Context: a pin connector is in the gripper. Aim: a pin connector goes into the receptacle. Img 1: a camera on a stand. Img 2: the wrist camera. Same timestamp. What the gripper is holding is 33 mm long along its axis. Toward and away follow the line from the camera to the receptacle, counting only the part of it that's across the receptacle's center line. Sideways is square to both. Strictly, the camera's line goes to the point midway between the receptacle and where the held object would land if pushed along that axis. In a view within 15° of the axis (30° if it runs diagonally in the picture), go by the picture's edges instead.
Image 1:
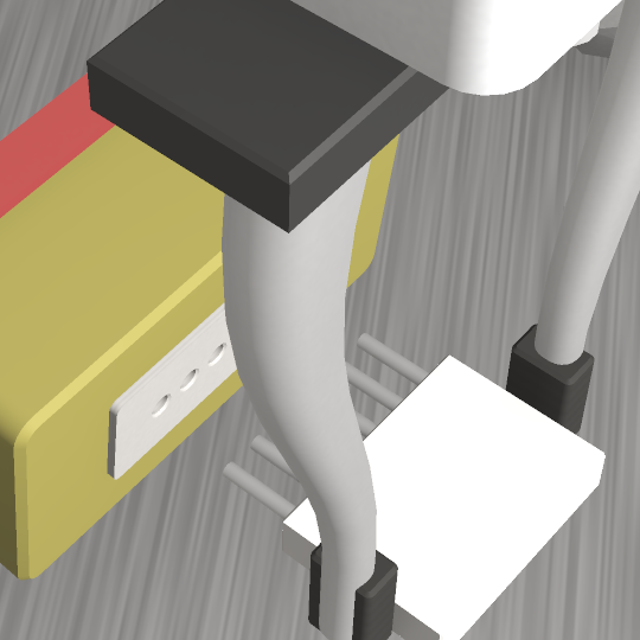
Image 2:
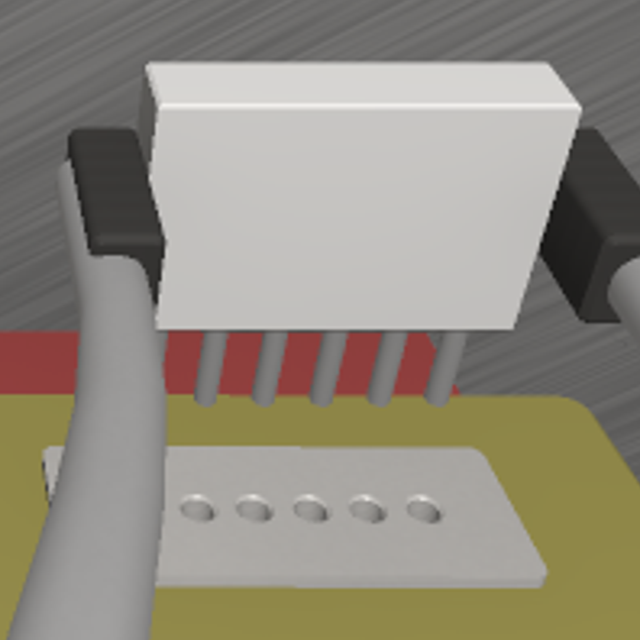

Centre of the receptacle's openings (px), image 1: (230, 342)
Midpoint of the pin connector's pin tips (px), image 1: (296, 402)
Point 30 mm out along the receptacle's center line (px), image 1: (426, 490)
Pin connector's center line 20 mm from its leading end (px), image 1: (430, 493)
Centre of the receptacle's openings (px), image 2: (282, 508)
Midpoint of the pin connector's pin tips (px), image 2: (291, 398)
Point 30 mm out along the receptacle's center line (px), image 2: (331, 226)
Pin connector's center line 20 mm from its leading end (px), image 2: (329, 219)
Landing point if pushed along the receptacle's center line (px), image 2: (275, 490)
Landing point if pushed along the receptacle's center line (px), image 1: (230, 352)
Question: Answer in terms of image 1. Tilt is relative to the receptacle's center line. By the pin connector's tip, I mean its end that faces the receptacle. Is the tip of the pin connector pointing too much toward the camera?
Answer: No
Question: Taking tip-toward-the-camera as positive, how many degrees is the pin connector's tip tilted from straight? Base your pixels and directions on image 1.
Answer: -5 degrees
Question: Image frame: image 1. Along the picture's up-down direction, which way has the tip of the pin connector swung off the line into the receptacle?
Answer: Downward
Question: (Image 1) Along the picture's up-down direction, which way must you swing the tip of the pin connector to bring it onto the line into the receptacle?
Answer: Upward
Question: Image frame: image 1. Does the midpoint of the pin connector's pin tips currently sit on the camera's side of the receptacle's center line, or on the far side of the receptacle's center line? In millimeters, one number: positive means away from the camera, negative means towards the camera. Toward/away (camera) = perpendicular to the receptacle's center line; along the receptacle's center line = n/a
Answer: +2
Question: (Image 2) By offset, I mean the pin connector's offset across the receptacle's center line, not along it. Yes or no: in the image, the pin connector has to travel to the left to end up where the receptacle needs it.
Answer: No
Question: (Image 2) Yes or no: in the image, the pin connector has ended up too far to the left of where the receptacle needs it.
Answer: Yes
